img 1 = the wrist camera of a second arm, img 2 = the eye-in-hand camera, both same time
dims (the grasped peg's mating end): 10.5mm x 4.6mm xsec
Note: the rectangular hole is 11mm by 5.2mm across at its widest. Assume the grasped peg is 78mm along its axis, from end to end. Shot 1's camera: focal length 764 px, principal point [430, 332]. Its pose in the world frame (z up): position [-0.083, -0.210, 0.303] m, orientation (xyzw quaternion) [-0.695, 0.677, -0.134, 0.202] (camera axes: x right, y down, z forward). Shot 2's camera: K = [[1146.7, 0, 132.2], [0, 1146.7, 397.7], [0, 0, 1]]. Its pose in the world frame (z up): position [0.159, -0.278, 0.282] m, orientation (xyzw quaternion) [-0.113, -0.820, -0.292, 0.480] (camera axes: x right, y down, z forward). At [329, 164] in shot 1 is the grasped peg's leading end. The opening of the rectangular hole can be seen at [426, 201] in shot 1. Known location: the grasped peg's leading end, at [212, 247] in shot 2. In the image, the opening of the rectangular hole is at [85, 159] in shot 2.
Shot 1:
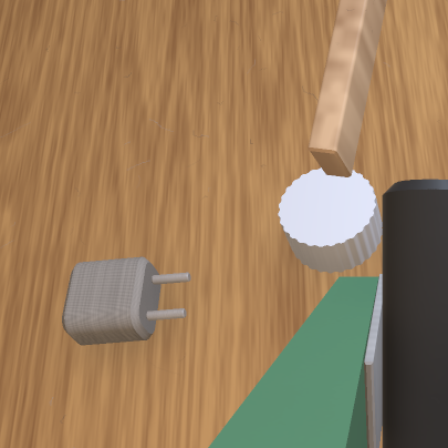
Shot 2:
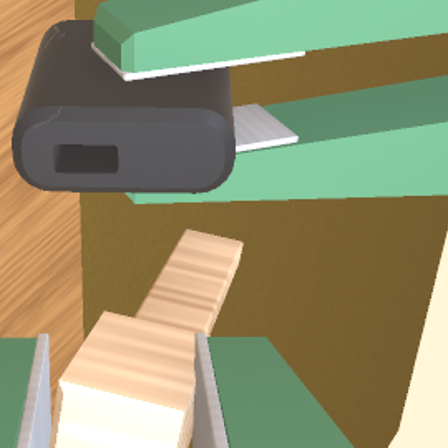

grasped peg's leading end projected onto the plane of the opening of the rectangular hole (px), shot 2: [211, 240]
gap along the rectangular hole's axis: 0.0026 m

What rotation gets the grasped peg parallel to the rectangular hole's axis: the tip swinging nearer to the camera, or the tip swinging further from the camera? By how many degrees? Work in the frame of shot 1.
further, 9°

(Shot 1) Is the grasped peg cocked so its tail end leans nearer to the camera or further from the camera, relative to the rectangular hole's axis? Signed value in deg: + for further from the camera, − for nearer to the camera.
9

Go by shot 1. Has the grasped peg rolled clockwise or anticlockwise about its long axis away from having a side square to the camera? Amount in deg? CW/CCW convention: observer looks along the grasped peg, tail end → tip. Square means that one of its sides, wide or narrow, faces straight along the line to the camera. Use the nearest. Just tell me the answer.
clockwise, 19°

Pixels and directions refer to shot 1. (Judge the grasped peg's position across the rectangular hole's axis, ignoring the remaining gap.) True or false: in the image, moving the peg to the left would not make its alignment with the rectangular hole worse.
False

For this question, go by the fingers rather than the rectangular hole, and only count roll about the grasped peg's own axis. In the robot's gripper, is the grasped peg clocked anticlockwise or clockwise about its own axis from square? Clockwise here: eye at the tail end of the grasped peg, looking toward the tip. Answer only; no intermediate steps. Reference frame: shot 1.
clockwise

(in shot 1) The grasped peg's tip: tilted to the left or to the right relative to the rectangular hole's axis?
left

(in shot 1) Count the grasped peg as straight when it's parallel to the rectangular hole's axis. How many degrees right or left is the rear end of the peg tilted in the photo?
11° right.
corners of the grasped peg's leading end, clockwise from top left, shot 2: [187, 230], [241, 243], [236, 263], [183, 251]
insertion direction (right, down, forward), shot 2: [0.04, -0.59, 0.81]
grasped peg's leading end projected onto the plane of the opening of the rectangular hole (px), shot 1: [329, 181]

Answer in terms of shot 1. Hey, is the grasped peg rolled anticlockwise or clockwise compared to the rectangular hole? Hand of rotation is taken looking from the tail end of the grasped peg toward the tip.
clockwise
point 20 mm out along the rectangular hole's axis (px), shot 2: [76, 212]
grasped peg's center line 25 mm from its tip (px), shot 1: [360, 19]

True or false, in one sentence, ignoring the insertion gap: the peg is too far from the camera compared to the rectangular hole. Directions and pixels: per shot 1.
False, it is not too far from the camera.
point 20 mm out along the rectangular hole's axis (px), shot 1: [426, 93]

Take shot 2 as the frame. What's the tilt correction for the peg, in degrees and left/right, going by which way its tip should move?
10° left
